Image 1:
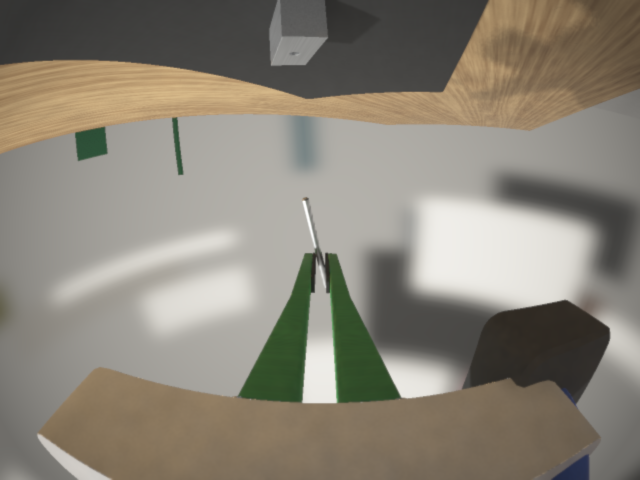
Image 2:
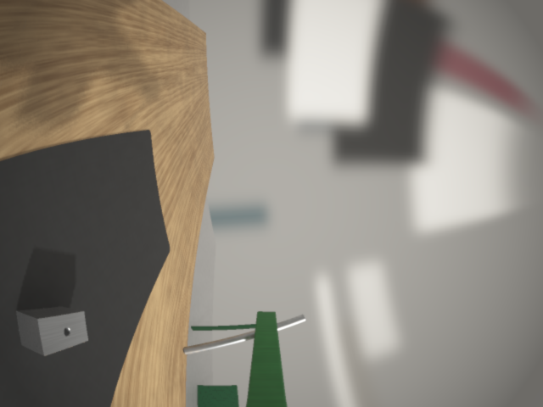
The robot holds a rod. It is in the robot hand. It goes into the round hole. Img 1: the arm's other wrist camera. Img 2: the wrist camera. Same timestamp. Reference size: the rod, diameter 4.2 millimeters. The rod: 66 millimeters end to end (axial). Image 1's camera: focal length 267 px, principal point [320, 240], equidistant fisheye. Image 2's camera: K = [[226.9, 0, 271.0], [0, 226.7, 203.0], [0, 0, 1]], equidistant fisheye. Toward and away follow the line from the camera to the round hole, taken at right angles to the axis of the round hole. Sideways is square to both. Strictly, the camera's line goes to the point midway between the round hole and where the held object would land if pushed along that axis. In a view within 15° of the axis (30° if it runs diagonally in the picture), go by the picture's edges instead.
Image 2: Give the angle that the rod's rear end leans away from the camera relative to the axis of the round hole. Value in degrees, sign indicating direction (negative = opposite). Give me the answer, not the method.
3.6

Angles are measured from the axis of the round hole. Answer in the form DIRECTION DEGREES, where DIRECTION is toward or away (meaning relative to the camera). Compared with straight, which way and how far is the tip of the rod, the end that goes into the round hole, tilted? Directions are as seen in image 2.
toward 3.6
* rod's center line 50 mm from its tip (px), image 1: [322, 269]
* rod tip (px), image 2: [183, 351]
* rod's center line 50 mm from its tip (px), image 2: [277, 327]
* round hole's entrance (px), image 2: [67, 332]
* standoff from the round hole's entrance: 81.9 mm
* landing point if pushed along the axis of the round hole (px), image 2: [66, 332]
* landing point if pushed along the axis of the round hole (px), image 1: [294, 53]

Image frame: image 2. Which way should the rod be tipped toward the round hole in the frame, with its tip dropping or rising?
rising
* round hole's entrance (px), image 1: [294, 53]
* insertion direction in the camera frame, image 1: [-0.06, -0.94, -0.35]
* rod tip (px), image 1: [304, 198]
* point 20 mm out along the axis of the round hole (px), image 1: [296, 87]

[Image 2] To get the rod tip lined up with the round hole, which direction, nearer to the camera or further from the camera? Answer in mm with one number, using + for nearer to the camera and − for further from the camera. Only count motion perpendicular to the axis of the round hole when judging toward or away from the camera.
-0.6

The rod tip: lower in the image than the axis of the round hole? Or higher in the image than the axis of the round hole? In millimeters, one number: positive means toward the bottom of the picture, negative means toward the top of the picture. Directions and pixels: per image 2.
0.4
